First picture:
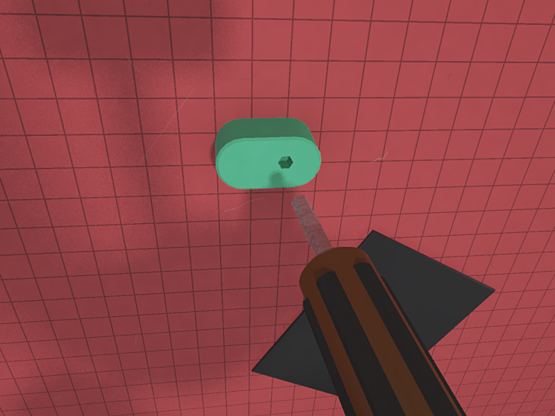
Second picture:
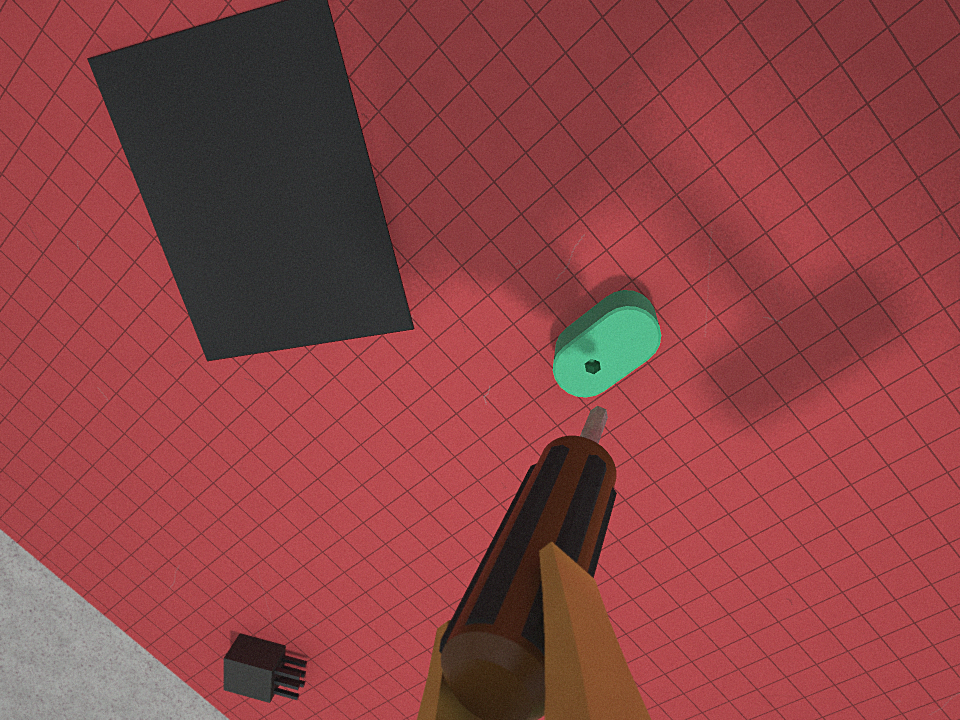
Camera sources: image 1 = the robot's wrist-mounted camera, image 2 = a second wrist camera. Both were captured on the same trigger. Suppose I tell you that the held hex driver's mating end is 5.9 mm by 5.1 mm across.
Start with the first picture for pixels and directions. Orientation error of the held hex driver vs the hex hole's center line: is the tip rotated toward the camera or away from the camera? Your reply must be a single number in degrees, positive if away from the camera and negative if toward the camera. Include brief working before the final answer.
If it were straight, the held hex driver would be seen about 34° from end-on
It's seen about 43° from end-on
Its rear end leans 43 - 34 = 9° away from the camera, so its tip points toward the camera
=> -9
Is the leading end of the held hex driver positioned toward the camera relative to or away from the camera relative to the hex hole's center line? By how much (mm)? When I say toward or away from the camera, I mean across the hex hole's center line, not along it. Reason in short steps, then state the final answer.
The first picture: tip at (298, 200), hex hole at (285, 162)
The second picture: tip at (599, 413), hex hole at (592, 366)
Let g be the gap along the axis, d the offset away from the first picture's camera, and s the offset to the right in the first picture
s ≈ 0.6 mm
In the first picture it looks 13.5 mm out along the axis: 0.48 g + 0.88 d = 13.5
In the second picture it looks 15.0 mm out along the axis: 0.39 g - 0.52 d + 0.76 s = 15.0
Solving: g = 33.4 mm, d = -2.9 mm
=> toward, 2.9 mm
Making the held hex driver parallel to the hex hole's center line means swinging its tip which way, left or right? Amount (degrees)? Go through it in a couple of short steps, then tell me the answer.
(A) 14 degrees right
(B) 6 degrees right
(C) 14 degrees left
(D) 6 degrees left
Tip at (298, 200)
50 mm back along its center line: (357, 319)
If it were straight, that would be at (331, 308)
The difference has a component of 21.7 px right
At about 3.97 px/mm, that's 21.7 / 3.97 = 5.5 mm
Its rear end leans asin(5.5 / 50) = 6° that way, so its tip points left
=> B
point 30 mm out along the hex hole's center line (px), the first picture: (297, 202)
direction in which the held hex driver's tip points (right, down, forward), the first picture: [-0.27, -0.63, 0.73]
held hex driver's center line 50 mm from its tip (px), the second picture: (564, 503)
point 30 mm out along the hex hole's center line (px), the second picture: (593, 403)
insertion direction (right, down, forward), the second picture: [0.16, -0.39, 0.91]
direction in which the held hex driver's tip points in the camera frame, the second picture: [0.34, -0.38, 0.86]
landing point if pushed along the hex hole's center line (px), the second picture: (598, 371)
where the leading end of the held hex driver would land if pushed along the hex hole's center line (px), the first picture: (285, 156)
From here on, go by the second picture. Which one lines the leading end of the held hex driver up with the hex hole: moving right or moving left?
left
